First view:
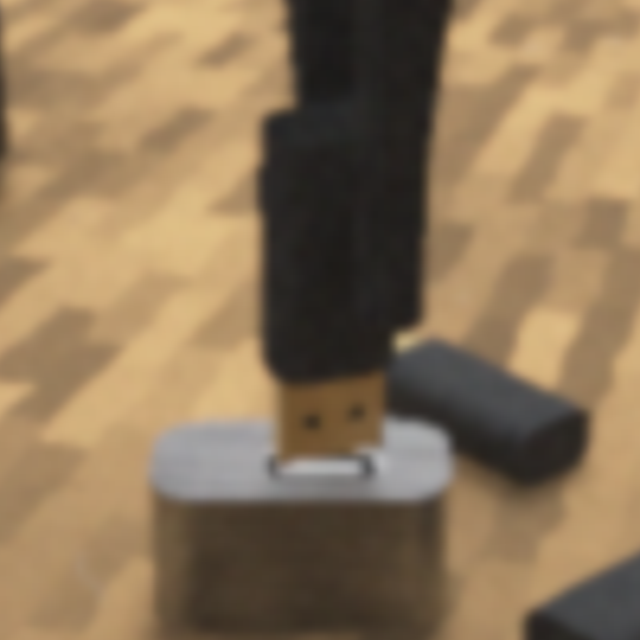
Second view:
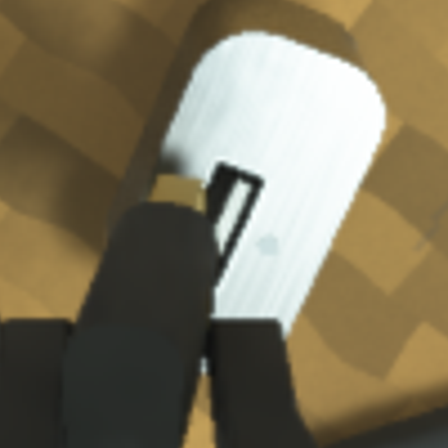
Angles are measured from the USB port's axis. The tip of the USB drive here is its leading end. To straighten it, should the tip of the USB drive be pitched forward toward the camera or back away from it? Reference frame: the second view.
The tip should be pitched forward toward the camera.

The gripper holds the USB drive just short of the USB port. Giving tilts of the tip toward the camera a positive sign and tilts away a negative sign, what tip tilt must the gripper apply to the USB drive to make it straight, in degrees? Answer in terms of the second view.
+3.3°

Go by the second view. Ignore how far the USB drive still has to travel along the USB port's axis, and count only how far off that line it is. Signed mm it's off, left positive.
3.9 mm

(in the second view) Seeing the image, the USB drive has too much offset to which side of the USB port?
The left

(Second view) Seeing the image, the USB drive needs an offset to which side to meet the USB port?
The right

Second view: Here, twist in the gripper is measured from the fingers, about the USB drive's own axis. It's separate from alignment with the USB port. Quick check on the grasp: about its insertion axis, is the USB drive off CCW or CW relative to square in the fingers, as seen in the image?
CW

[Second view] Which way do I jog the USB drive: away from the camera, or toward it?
away

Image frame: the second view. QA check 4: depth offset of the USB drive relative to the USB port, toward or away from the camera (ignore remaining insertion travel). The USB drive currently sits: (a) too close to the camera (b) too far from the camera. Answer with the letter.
a

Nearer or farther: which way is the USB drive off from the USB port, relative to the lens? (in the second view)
Nearer

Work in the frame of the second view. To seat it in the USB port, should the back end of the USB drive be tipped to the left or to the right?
right

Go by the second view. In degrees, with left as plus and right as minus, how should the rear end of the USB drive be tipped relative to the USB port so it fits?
-7.3°

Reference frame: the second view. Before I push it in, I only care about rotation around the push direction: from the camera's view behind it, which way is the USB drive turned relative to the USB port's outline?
Counterclockwise

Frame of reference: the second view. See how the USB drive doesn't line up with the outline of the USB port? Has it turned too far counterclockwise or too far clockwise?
counterclockwise

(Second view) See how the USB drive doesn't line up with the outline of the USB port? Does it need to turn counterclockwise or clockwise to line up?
clockwise
